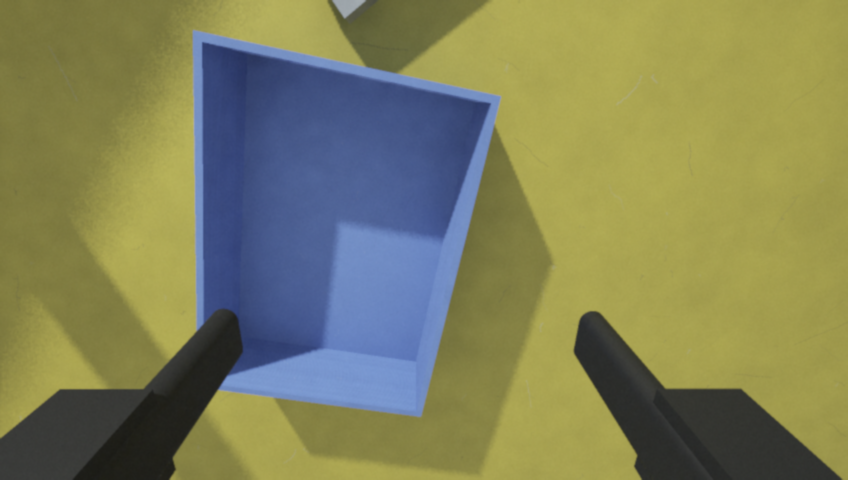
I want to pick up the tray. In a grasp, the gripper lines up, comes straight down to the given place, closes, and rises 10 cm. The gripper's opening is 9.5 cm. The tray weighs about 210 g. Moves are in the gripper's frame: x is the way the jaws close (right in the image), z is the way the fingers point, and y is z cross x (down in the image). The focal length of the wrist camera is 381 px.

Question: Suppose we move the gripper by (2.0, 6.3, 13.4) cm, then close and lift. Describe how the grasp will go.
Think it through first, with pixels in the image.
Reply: Open fingertips: (370, 296) and (511, 297)
Their height above the table: 2.4 cm
Way in: clear.
The fingers overlap it by 2.9 cm from their tips.
Width at the pads: 0.5 cm
Once gripped, the pads press on it head-on.
Weight: about 210 g
Center of mass: (340, 238), 7.6 cm horizontally from the middle of where it's gripped
The pads can hold that.
Answer: It's held firmly, and lifts cleanly.

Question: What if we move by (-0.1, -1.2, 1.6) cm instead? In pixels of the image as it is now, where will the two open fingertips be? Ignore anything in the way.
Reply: (255, 269) and (557, 272)

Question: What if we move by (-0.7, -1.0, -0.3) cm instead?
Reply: (205, 304) and (559, 306)

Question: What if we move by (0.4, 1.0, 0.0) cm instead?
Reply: (262, 362) and (583, 363)

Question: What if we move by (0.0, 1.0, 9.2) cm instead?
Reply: (319, 245) and (502, 247)

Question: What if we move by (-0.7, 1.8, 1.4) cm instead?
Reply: (245, 352) and (528, 353)

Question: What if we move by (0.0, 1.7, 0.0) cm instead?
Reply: (250, 381) and (565, 381)

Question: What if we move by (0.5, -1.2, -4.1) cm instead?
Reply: (158, 413) and (705, 412)

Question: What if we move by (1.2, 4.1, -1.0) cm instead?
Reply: (290, 467) and (605, 465)
